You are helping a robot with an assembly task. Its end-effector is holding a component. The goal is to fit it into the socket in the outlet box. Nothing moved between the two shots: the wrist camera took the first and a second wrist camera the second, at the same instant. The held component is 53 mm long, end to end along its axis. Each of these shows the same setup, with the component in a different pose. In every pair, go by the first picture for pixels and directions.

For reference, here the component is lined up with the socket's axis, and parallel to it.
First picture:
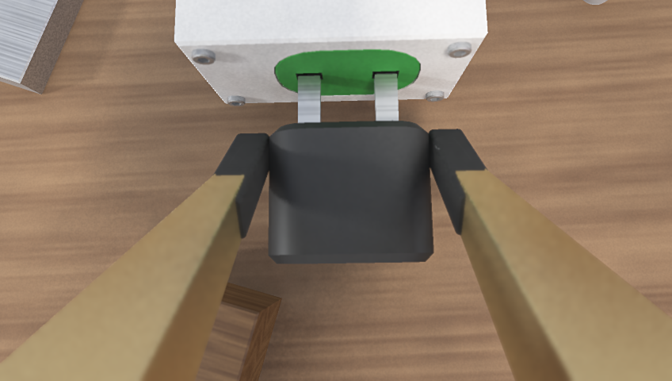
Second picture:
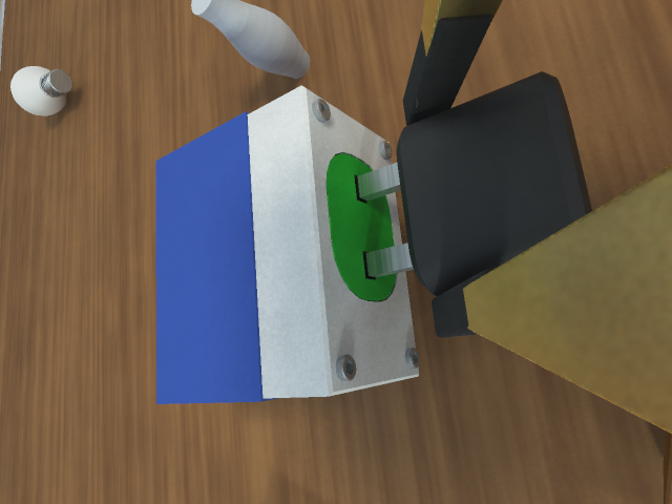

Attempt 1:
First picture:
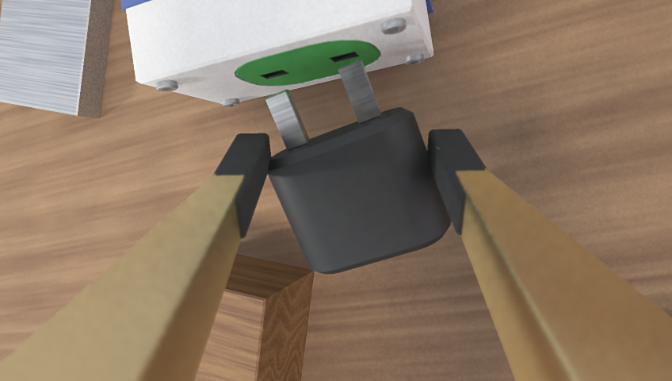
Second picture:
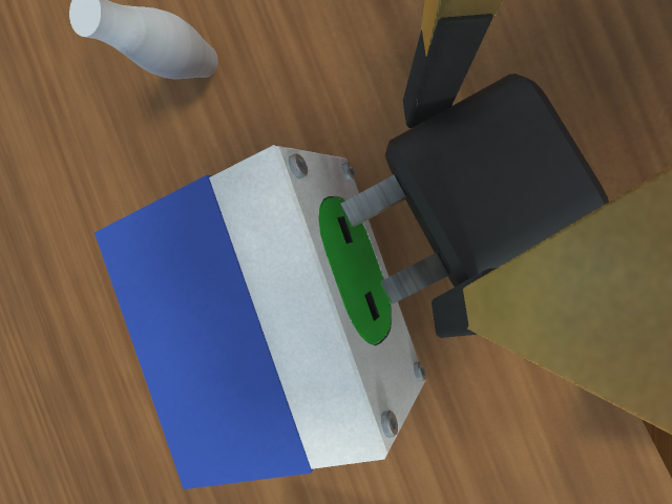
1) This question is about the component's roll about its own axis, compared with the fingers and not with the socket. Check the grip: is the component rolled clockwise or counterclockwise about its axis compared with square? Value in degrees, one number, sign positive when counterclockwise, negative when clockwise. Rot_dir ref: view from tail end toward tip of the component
9
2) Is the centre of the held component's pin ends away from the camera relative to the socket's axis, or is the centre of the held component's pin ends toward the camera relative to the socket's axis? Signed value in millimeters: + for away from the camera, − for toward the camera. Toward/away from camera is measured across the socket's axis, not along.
-7.6
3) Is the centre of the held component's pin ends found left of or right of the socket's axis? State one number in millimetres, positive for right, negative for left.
0.5
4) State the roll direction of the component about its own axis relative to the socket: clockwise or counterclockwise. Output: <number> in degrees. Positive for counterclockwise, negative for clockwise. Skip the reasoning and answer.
-5
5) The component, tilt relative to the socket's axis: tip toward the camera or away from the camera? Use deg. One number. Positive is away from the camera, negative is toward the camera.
-14
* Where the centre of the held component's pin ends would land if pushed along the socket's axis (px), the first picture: (309, 57)
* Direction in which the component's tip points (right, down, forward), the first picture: [-0.37, -0.90, -0.22]
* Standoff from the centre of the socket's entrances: 5.7 mm

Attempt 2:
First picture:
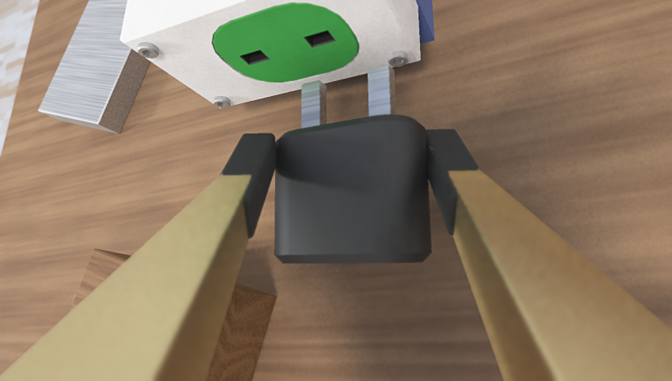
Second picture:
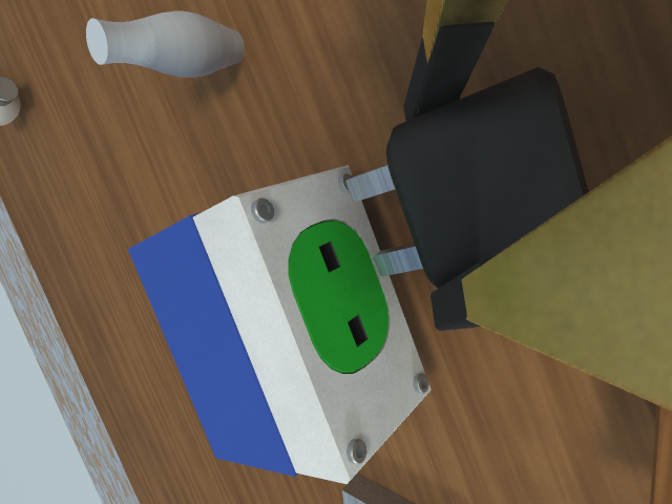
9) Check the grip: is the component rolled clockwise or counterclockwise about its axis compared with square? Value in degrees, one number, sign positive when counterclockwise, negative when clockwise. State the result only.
27
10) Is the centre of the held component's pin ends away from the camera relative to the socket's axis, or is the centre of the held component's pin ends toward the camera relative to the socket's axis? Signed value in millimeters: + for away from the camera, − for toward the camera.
1.3
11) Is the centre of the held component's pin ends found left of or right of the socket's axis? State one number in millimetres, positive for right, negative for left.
17.6
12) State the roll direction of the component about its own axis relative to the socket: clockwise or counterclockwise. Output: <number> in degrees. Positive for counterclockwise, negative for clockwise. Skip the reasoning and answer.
4
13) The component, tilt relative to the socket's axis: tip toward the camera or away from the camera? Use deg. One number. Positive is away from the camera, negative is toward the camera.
-9
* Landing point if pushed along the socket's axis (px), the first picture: (346, 54)
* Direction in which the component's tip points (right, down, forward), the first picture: [-0.01, -0.99, 0.16]
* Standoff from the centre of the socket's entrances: 7.4 mm

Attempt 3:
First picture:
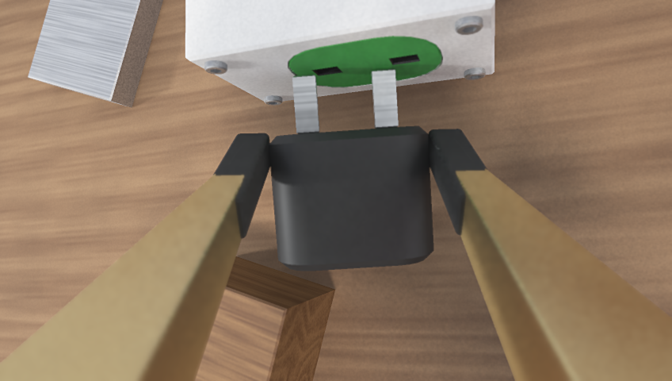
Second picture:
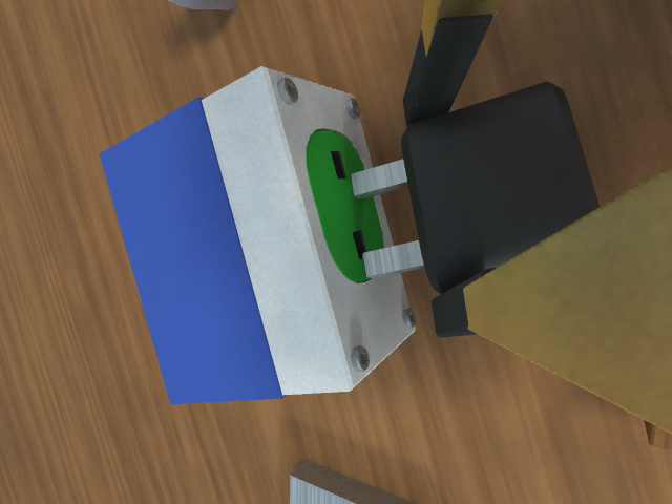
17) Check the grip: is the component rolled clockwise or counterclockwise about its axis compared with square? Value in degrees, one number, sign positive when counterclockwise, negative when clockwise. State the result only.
0
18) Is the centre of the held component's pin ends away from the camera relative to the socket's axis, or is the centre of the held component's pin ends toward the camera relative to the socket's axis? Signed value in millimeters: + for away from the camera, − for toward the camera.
1.4
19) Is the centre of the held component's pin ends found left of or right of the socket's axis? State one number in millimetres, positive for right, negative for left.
-6.0
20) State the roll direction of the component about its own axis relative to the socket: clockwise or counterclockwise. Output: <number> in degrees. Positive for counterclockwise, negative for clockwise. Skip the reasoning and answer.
-17
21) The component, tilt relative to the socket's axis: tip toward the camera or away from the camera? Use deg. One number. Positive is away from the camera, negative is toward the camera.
-11
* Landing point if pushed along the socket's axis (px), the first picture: (343, 68)
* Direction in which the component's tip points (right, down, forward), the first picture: [-0.07, -0.99, -0.09]
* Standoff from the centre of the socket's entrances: 1.3 mm
